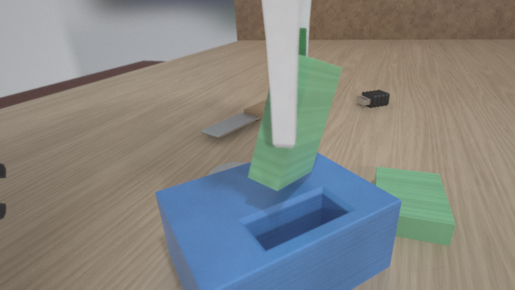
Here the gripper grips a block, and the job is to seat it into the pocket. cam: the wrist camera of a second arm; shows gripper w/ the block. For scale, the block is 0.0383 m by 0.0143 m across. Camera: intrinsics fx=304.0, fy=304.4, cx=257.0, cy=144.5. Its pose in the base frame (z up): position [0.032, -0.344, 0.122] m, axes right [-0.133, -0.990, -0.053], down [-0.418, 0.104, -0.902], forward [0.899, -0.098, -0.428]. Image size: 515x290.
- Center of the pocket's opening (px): [297, 214]
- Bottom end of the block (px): [282, 174]
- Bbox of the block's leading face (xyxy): [247, 161, 311, 191]
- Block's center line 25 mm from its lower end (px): [296, 121]
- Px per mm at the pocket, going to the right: 2.4
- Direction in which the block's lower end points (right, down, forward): [-0.23, 0.93, 0.27]

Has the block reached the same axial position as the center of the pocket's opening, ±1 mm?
No
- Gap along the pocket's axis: 9.7 mm
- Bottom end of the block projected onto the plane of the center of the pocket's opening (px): [282, 191]

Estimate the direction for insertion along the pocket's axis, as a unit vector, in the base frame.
[0.00, 0.00, -1.00]

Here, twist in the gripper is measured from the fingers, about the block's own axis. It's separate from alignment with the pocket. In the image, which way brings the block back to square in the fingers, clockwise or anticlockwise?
anticlockwise

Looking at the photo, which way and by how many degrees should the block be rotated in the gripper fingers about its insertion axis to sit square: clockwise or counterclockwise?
counterclockwise, 21°

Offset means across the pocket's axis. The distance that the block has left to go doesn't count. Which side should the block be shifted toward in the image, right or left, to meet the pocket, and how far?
Right, 6.3 mm

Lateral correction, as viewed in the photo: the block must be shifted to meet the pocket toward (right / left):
Right

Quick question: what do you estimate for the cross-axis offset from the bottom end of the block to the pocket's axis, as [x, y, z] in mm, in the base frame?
[-17.7, -2.5, 0.0]

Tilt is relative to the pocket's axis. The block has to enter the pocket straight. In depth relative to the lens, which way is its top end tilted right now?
Away from the lens

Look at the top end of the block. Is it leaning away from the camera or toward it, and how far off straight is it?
Away from the camera, 11 degrees

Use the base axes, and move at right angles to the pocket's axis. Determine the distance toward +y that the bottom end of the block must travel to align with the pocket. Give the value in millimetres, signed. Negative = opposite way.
-2.5

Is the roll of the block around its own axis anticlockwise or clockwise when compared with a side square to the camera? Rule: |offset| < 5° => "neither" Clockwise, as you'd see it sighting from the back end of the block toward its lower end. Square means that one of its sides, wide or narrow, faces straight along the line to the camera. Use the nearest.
Clockwise

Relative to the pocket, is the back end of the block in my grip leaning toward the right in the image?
Yes

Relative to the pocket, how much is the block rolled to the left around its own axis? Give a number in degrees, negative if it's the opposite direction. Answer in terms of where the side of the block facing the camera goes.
-29

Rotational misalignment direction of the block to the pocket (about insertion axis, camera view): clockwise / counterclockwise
counterclockwise

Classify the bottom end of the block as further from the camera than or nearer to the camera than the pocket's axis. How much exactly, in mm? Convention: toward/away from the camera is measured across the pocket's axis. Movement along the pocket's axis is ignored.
Further, 16.7 mm

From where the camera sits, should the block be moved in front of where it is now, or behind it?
in front
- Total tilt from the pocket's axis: 18°
